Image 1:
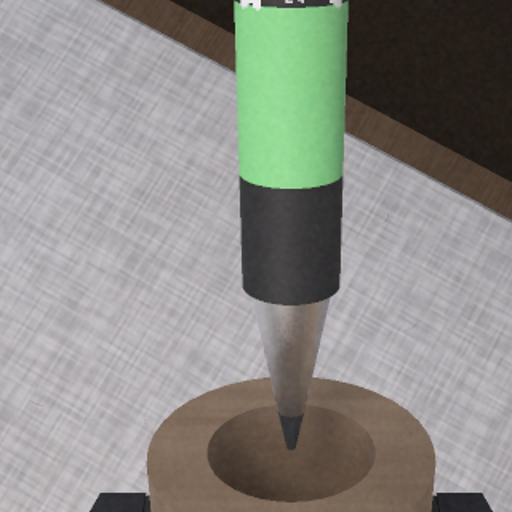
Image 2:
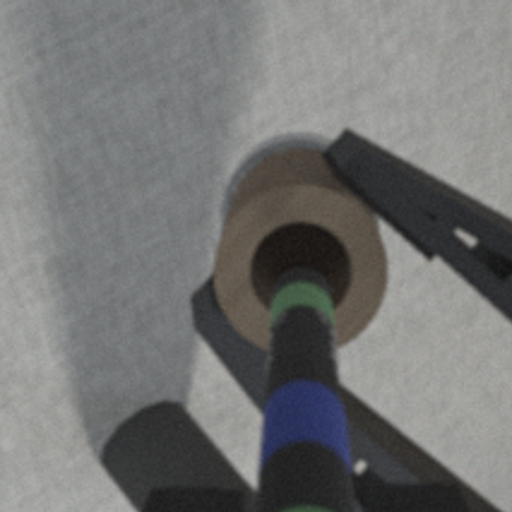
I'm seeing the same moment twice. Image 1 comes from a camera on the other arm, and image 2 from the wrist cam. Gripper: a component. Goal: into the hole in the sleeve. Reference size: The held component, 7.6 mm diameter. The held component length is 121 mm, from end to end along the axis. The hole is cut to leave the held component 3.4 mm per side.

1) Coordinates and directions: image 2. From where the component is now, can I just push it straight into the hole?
Yes. It's lined up and straight, so guide it straight in.
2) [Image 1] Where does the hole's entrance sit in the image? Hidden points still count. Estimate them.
(291, 449)
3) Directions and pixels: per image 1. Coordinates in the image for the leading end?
(291, 447)
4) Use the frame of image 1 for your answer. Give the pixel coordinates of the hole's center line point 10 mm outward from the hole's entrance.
(291, 346)
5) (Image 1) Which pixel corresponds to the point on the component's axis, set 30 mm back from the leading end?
(291, 92)
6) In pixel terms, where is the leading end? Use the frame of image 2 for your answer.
(300, 272)
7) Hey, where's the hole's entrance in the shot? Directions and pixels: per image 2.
(300, 272)
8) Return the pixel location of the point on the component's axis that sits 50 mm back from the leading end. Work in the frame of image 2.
(302, 370)
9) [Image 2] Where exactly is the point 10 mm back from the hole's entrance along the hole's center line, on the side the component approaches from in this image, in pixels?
(301, 287)
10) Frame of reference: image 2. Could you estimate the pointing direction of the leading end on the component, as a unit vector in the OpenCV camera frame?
[-0.01, -0.21, 0.98]
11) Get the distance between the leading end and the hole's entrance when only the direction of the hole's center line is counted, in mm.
0.1 mm
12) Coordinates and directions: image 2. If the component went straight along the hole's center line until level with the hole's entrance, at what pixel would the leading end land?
(300, 272)
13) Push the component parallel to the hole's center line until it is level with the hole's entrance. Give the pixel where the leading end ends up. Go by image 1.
(291, 449)
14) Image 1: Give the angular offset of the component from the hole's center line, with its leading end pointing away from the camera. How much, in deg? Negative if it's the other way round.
0
